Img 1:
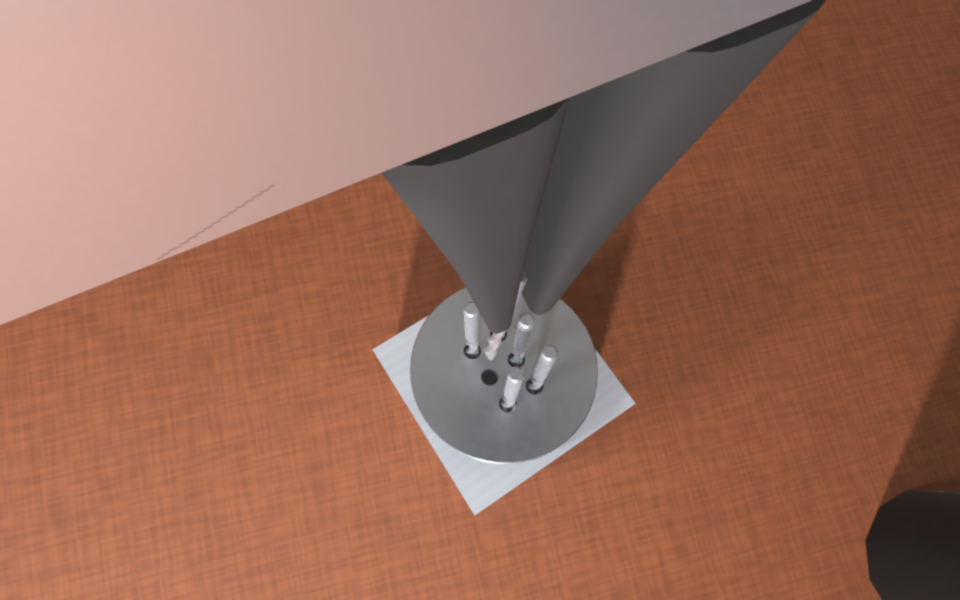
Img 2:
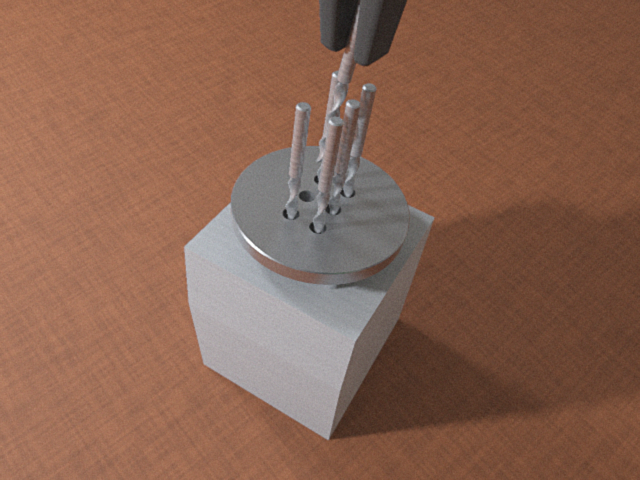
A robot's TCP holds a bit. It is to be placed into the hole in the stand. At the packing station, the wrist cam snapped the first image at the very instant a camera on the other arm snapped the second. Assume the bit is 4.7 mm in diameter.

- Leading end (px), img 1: (488,354)
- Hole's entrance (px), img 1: (489,376)
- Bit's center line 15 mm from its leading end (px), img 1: (494,340)
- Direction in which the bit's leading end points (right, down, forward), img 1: [-0.10, 0.38, 0.92]
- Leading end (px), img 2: (320,159)
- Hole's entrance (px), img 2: (306,196)
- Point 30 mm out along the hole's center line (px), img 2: (315,135)
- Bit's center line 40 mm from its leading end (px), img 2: (346,70)
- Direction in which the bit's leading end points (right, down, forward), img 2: [-0.21, 0.61, 0.77]
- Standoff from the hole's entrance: 17.3 mm
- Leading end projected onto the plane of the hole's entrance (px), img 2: (315,192)
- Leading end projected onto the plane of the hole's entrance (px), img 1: (487,365)

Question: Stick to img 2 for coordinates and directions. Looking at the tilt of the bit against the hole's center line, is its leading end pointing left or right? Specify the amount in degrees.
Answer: Left, 5 degrees

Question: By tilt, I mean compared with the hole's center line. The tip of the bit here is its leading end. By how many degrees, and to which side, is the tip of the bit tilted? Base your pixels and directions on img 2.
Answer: 5° to the left

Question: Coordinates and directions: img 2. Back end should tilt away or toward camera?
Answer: away

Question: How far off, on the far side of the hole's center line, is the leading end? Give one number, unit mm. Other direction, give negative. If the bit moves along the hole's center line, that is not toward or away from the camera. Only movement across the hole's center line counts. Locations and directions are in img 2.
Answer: 2.8

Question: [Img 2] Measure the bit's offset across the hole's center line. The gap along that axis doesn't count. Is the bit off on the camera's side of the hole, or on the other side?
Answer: the other side

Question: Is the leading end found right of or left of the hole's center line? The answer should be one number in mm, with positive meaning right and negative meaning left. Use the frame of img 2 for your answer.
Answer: 3.2

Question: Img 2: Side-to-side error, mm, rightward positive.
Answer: 3.2 mm

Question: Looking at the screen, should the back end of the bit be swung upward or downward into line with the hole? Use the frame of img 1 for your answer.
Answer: downward

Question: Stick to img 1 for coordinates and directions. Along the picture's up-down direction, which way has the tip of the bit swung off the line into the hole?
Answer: Downward
